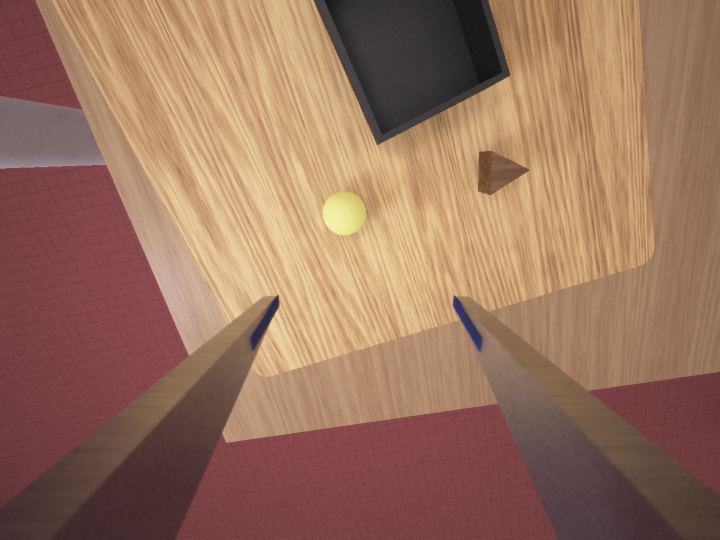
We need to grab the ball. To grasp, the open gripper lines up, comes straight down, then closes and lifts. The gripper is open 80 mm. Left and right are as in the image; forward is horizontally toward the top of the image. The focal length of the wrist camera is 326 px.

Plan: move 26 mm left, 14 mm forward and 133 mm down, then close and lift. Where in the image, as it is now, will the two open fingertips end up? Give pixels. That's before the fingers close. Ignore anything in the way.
(286, 218) and (382, 217)

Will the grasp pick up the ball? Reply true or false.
true

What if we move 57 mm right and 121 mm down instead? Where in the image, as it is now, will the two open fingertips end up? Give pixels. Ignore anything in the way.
(386, 238) and (486, 238)

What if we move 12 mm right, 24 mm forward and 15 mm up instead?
(295, 261) and (498, 261)
